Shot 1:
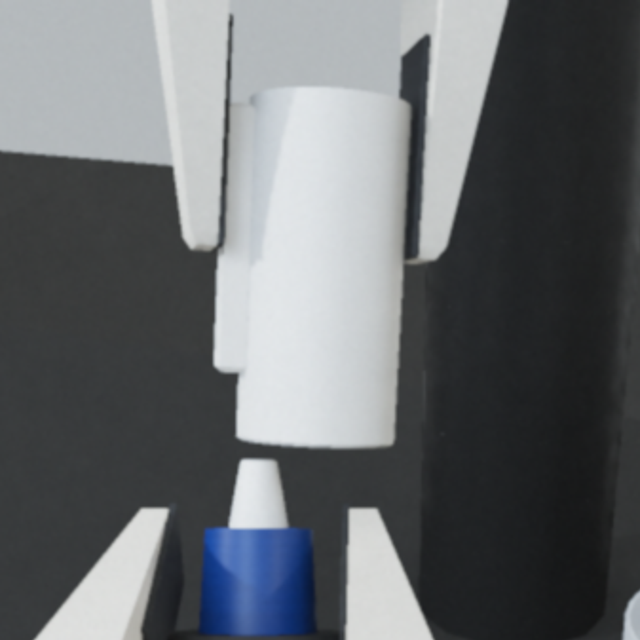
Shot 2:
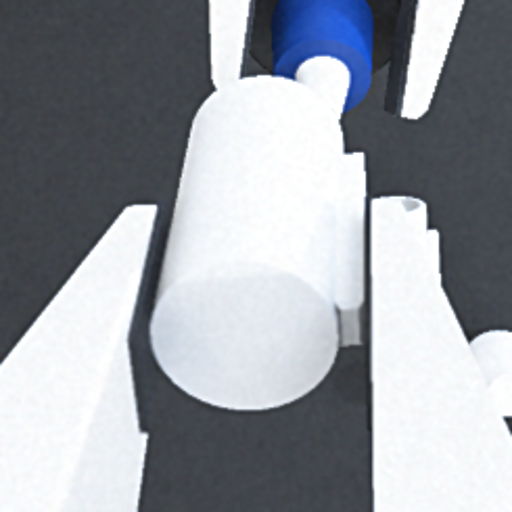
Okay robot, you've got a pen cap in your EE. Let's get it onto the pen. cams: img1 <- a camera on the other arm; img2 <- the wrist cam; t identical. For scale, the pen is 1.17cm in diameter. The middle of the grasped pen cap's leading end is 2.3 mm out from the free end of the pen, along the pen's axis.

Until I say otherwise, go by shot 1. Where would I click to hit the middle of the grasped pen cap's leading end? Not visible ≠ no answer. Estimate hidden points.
[315, 441]

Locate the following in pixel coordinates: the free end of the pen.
[258, 461]

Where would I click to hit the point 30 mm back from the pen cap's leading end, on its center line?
[329, 134]

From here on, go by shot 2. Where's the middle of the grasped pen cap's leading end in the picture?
[266, 142]

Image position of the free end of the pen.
[322, 117]

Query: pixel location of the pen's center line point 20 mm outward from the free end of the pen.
[322, 252]

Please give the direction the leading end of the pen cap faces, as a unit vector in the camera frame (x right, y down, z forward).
[0.00, -0.51, 0.86]

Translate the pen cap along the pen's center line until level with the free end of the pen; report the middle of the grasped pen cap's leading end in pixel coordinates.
[267, 128]

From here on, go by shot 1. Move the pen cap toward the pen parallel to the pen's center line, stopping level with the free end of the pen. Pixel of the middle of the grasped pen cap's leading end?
[315, 463]

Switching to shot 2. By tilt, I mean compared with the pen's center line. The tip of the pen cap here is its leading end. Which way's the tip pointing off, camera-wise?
Away from the camera.

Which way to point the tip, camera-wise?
Toward the camera.

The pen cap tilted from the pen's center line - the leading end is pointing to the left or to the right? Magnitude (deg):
right, 2°

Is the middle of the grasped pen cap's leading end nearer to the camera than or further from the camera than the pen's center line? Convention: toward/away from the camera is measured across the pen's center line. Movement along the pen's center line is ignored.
further

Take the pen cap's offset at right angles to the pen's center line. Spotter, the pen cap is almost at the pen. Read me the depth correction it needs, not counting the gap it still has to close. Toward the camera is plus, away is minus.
+1.7 mm

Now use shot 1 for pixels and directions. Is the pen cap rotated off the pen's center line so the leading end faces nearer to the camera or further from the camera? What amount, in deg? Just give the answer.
further, 10°

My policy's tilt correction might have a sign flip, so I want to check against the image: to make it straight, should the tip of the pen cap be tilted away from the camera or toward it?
The tip should be tilted toward the camera.
